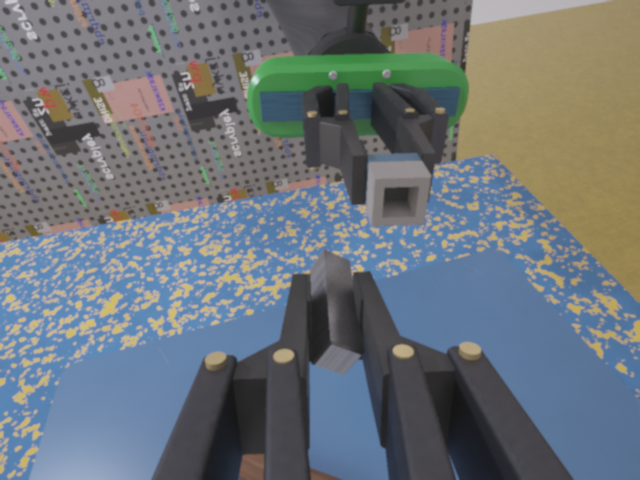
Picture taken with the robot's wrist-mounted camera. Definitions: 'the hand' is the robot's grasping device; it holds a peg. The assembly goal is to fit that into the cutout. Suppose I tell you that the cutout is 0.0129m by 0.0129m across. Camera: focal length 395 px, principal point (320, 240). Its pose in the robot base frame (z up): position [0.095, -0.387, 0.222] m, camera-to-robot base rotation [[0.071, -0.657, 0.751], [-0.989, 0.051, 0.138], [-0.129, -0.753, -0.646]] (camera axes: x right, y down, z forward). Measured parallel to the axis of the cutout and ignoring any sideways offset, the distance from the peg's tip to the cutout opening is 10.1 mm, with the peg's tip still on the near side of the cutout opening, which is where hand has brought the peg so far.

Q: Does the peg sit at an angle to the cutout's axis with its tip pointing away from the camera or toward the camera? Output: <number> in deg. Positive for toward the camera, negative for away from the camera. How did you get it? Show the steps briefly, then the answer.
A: Tip at (329, 264)
30 mm back along its center line: (334, 320)
If it were straight, that would be at (334, 320)
The difference has a component of 0.0 px away from the camera
At about 2.27 px/mm, that's 0.0 / 2.27 = 0.0 mm
Its rear end leans asin(0.0 / 30) = 0° that way
=> 0
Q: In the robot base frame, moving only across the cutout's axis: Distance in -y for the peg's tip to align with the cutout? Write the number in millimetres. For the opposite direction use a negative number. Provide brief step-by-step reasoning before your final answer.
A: Move right ≈ 31.4 mm, along [0.13, -0.98, 0.12]
Move away from the camera ≈ -13.3 mm, along [-0.10, -0.13, -0.99]
y: 31.4 × -0.98 + -13.3 × -0.13 = -29.0 mm
=> +29.0
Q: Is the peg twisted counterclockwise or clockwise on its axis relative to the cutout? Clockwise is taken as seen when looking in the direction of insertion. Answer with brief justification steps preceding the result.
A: Across its tip, its midline runs from (318, 259) to (340, 268)
Matched to the cutout, that would run from (316, 264) to (342, 263)
So it's rolled about 30° clockwise
=> Clockwise
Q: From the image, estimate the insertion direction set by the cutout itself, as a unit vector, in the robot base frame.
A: [0.99, 0.12, -0.11]
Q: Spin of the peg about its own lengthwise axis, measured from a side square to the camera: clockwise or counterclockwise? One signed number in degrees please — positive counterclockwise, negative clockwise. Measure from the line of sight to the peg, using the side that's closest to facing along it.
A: -34
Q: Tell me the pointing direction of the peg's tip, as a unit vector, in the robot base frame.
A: [0.99, 0.12, -0.11]
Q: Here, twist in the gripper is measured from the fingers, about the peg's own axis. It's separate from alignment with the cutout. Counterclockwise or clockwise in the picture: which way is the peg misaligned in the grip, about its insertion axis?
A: clockwise
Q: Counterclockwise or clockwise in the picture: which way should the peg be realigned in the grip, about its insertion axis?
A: counterclockwise
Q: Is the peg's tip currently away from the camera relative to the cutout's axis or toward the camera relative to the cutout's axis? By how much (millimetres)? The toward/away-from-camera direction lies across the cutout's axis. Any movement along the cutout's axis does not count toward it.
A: Away, 13.3 mm
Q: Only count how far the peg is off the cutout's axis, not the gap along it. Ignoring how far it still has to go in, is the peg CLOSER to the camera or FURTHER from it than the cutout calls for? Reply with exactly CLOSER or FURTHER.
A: FURTHER
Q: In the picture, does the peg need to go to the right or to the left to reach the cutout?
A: It needs to go to the right.
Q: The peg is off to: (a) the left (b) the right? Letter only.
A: a
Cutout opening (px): (400, 202)
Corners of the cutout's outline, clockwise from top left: (384, 187), (419, 186), (415, 216), (382, 217)
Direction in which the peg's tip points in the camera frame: [-0.03, -0.56, 0.83]
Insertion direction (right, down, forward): [-0.03, -0.56, 0.83]
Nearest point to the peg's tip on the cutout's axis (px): (406, 216)
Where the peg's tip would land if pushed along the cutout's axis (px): (328, 249)
